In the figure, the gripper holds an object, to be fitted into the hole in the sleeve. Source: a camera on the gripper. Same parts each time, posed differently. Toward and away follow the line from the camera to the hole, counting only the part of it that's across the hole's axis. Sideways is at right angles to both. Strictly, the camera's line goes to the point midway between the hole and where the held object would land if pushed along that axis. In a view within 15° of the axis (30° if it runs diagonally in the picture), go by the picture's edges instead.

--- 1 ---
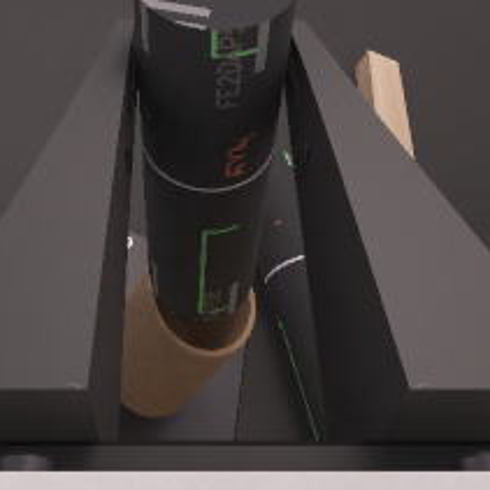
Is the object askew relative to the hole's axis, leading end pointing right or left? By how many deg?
right, 15°
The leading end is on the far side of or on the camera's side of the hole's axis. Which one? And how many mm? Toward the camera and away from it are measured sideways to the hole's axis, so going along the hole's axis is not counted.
camera's side, 3.9 mm
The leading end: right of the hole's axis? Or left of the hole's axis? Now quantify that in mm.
left, 4.0 mm
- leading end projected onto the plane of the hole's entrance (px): x=181, y=291

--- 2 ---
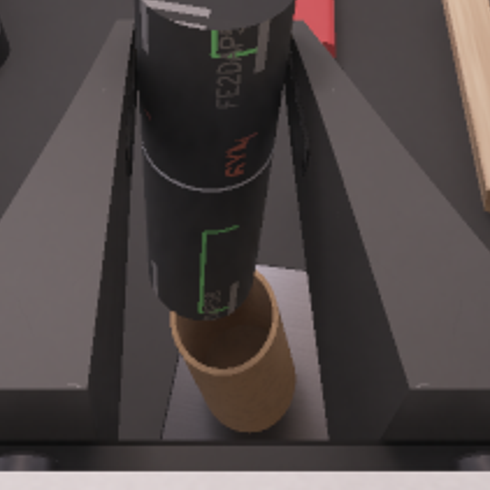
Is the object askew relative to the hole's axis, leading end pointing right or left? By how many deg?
left, 12°
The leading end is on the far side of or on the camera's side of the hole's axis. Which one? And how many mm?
camera's side, 1.8 mm
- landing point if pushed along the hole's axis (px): x=223, y=321

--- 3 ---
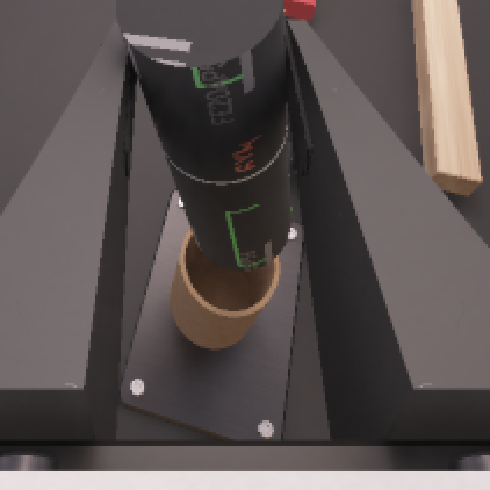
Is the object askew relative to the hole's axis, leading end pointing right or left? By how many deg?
right, 12°
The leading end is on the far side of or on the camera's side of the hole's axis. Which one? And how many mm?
camera's side, 1.0 mm
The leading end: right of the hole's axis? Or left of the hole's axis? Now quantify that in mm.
left, 1.9 mm
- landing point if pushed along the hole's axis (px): x=222, y=260

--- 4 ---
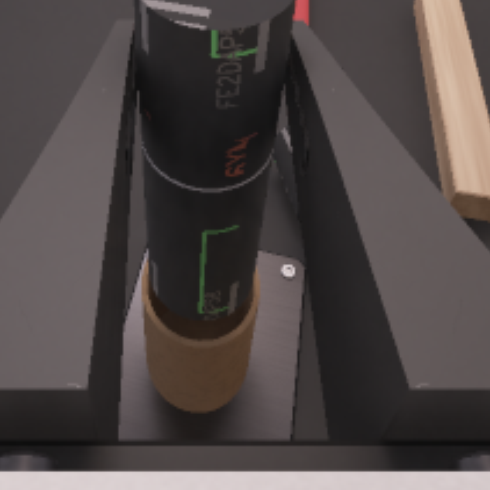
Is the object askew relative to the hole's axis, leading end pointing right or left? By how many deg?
0°
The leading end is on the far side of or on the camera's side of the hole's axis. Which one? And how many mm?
0.0 mm
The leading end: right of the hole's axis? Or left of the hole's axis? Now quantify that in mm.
0.0 mm
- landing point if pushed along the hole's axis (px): x=200, y=282

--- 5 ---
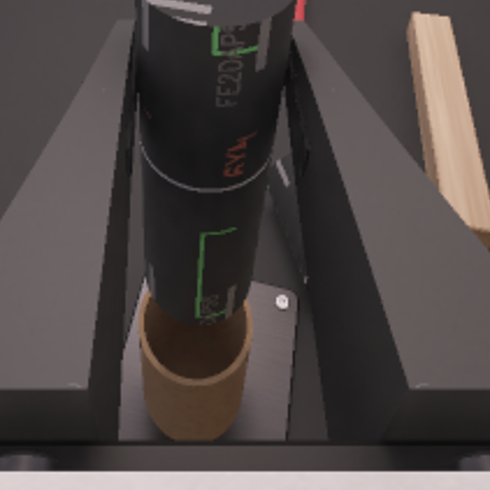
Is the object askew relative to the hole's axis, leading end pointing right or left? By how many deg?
left, 1°
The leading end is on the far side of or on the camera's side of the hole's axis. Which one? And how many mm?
far side, 2.0 mm
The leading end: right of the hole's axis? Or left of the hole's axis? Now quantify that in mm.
right, 0.2 mm
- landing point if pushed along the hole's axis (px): x=196, y=311

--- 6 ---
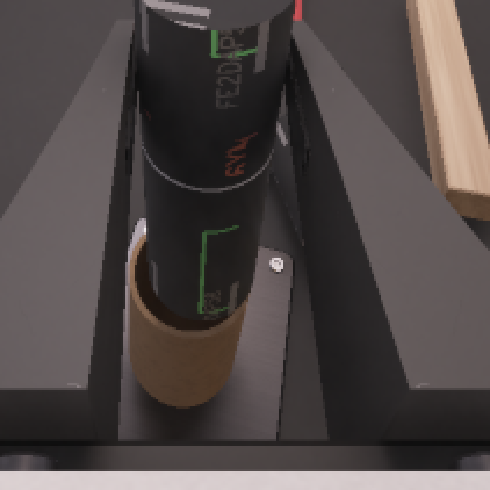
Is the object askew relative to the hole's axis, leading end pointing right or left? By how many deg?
right, 2°
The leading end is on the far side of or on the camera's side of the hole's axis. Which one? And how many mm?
far side, 1.6 mm
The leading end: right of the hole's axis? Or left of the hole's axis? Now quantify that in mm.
right, 2.3 mm
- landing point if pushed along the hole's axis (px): x=201, y=266

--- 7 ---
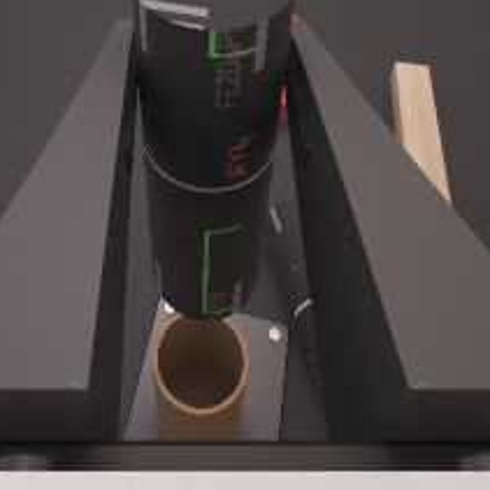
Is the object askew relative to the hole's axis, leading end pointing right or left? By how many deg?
0°
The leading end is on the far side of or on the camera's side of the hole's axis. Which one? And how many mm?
camera's side, 4.3 mm
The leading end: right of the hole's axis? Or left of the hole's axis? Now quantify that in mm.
right, 0.3 mm
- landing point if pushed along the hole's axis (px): x=200, y=374

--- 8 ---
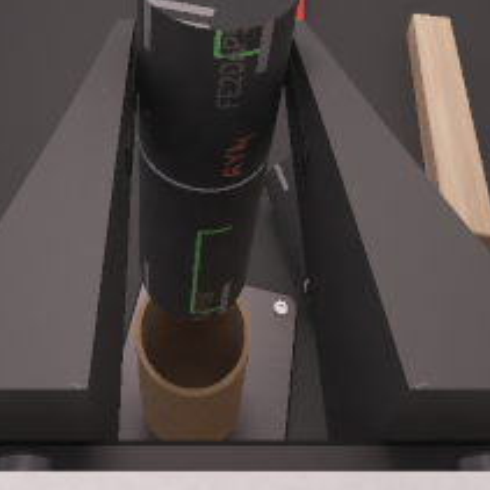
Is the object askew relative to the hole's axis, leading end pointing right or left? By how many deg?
left, 2°
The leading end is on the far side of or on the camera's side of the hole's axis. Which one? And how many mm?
far side, 5.0 mm
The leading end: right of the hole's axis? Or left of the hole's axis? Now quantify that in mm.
left, 0.5 mm
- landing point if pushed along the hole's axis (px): x=191, y=307
